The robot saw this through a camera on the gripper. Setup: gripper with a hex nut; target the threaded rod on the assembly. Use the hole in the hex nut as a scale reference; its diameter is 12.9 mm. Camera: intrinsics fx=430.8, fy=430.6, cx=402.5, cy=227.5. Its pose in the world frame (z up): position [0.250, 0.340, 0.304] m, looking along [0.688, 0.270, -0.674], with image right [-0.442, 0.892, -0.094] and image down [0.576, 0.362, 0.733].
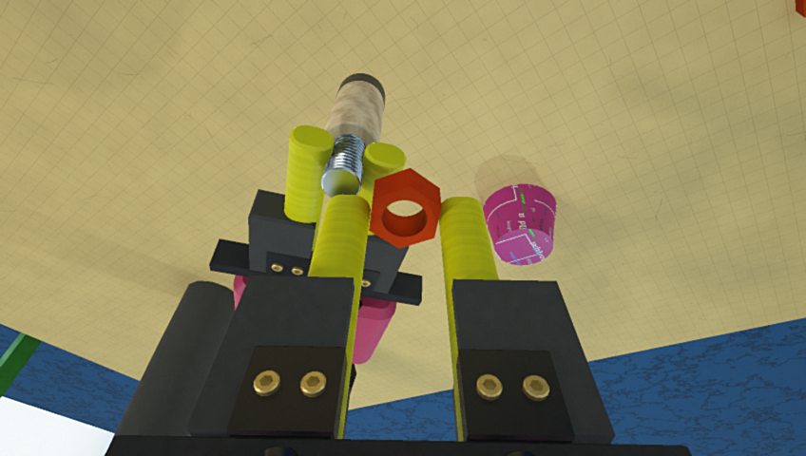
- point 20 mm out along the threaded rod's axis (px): (331, 226)
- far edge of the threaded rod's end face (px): (339, 201)
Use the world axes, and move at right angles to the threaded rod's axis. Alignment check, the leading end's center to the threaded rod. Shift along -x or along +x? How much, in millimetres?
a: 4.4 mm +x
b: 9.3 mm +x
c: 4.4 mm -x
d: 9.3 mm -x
a
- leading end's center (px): (404, 198)
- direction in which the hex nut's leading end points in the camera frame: [0.01, -0.62, 0.79]
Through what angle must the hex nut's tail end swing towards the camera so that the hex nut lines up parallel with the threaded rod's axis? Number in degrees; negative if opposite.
0
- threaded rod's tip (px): (340, 185)
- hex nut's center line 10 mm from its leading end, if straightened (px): (404, 218)
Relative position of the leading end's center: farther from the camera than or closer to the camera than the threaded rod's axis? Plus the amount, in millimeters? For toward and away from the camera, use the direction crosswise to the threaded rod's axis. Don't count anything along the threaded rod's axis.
farther, 1.7 mm
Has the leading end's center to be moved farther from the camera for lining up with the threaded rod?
no
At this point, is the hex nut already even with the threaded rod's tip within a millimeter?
yes
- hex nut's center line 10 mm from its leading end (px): (404, 218)
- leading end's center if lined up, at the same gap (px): (340, 185)
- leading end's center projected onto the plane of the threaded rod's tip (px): (404, 198)
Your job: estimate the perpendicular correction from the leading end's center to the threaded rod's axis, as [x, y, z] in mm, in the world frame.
[4.4, -18.9, 0.8]
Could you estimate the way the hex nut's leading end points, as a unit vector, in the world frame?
[0.18, 0.00, -0.98]
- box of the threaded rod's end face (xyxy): [321, 168, 360, 201]
